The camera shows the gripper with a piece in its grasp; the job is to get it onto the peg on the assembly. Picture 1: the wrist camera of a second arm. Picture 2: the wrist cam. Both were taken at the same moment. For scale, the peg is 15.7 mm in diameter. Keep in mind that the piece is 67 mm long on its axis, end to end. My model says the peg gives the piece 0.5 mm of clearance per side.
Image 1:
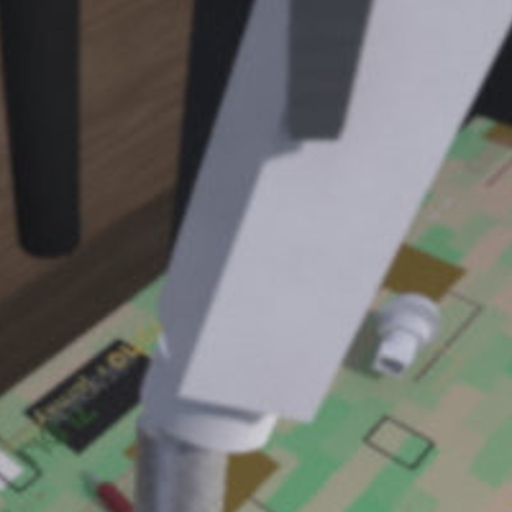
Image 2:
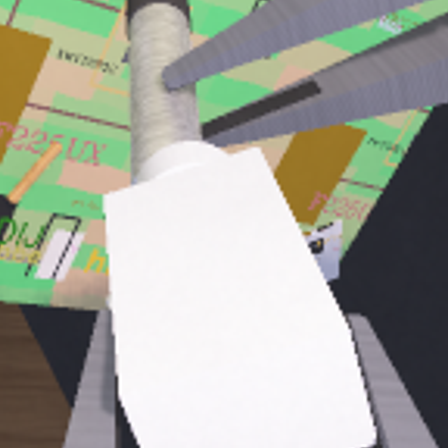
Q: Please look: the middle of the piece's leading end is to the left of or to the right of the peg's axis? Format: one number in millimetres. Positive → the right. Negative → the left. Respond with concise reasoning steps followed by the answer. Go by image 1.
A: Leading end at (203, 413), peg at (182, 423)
Gap along the axis ≈ 4.0 mm
Pushed straight on, it lands at (201, 434)
Its miss has a component of 19.8 px to the right
Scale that way ≈ 6.09 px/mm
Offset = 19.8 / 6.09 = 3.3 mm
Answer: 3.3

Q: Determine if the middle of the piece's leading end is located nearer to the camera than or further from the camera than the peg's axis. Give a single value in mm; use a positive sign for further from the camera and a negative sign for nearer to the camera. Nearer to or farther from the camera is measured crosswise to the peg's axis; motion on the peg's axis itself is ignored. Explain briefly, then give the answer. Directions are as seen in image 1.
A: Image 1: leading end at (203, 413), peg at (182, 423)
Image 2: leading end at (187, 190), peg at (169, 191)
Let g be the gap along the axis, d the offset away from image 1's camera, and s the offset to the right in image 1
s ≈ 3.3 mm
In image 1 it looks 1.9 mm out along the axis: 0.9 g + 0.44 d - 0.01 s = 1.9
In image 2 it looks 3.7 mm across the axis (right is positive): -1.0 d - 0.03 s = 3.7
Solving: g = 4.0 mm, d = -3.8 mm
Answer: -3.8

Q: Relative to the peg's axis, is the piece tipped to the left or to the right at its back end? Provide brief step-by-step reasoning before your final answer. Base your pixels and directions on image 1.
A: Leading end at (203, 413)
30 mm back along its center line: (273, 237)
If it were straight, that would be at (218, 225)
The difference has a component of 55.2 px to the right
At about 7.24 px/mm, that's 55.2 / 7.24 = 7.6 mm
Its back end leans asin(7.6 / 30) = 15° that way, so its leading end points to the left
Answer: right

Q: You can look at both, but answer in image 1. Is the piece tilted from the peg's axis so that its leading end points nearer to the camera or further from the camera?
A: further
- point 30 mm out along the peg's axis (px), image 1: (194, 246)
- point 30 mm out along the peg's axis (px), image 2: (176, 303)
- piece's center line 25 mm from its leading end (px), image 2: (205, 254)
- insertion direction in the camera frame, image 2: [0.01, -0.64, 0.77]
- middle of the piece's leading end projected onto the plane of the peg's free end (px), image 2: (186, 177)

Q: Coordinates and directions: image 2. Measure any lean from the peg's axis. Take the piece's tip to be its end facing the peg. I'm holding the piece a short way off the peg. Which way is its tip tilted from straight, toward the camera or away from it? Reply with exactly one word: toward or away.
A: away

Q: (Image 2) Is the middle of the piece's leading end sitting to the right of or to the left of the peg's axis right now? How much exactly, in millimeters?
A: 3.8 mm right
